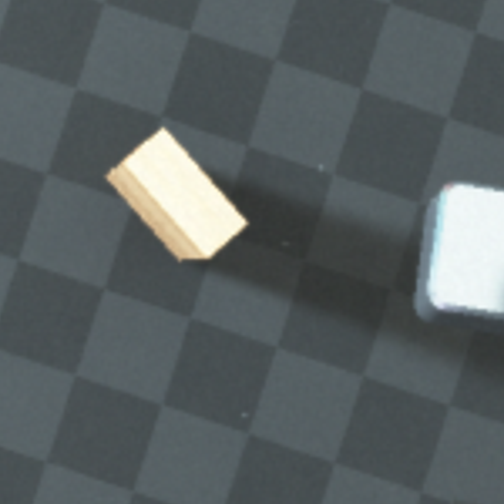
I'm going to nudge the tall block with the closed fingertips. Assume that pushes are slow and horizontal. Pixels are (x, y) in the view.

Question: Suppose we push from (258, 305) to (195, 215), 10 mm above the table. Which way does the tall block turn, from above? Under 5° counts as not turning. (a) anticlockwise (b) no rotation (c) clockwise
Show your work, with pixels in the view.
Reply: In the view, it goes mostly up.
The center of mass is at (171, 198). Projected to the push's height, it's at (161, 202).
The push's line passes right of the center of mass.
Pushing up, right of the center of mass, turns it counterclockwise.
Answer: a
